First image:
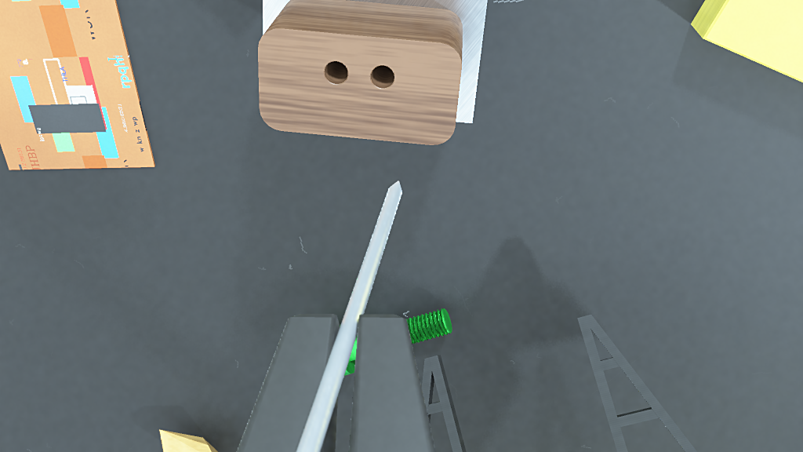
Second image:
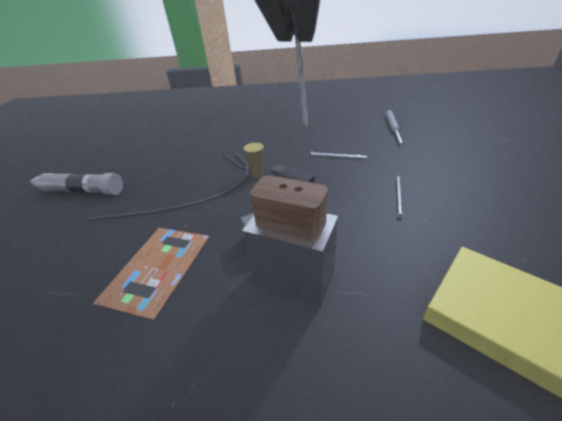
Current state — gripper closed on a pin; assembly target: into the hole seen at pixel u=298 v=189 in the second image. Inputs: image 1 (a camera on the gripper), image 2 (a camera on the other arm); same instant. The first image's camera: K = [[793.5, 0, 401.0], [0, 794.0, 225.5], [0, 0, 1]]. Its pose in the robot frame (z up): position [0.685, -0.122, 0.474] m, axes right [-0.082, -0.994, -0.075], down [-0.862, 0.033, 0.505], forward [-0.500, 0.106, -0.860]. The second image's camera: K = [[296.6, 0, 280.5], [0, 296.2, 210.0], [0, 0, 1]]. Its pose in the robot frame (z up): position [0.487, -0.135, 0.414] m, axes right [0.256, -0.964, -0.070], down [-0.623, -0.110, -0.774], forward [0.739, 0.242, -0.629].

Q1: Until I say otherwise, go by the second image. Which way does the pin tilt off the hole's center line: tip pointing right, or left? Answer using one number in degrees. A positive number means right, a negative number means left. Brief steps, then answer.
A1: Tip at (306, 127)
30 mm back along its center line: (299, 61)
If it were straight, that would be at (305, 61)
The difference has a component of 5.2 px left
At about 2.33 px/mm, that's 5.2 / 2.33 = 2.2 mm
Its back end leans asin(2.2 / 30) = 4° that way, so its tip points right
Final answer: 4

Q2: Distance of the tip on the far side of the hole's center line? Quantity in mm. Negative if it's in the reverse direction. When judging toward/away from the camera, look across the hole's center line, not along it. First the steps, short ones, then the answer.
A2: The second image: tip at (306, 127), hole at (298, 189)
The first image: tip at (398, 181), hole at (382, 77)
Let g be the gap along the axis, d the offset away from the second image's camera, and s the offset to the right in the second image
s ≈ 5.2 mm
In the second image it looks 30.1 mm out along the axis: 0.82 g + 0.57 d - 0.01 s = 30.1
In the first image it looks 16.3 mm out along the axis: 0.35 g - 0.79 d - 0.51 s = 16.3
Solving: g = 40.9 mm, d = -5.9 mm
Final answer: -5.9

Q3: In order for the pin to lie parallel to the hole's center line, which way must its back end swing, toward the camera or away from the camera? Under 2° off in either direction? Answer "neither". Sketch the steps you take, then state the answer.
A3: Tip at (306, 127)
30 mm back along its center line: (299, 61)
If it were straight, that would be at (305, 61)
The difference has a component of 0.3 px away from the camera
At about 0.56 px/mm, that's 0.3 / 0.56 = 0.5 mm
Its back end leans asin(0.5 / 30) = 1° that way, so its tip points toward the camera
Final answer: neither
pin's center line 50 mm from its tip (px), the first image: (333, 376)
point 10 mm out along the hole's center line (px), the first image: (377, 94)
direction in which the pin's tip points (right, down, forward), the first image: [0.15, -0.51, 0.85]
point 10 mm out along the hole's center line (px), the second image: (297, 174)
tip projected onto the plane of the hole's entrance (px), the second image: (307, 194)
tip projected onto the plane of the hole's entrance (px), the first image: (413, 95)

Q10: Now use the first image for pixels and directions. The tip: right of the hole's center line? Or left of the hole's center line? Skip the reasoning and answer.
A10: right

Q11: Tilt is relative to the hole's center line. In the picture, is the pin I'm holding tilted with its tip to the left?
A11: No

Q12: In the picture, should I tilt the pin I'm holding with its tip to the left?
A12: Yes
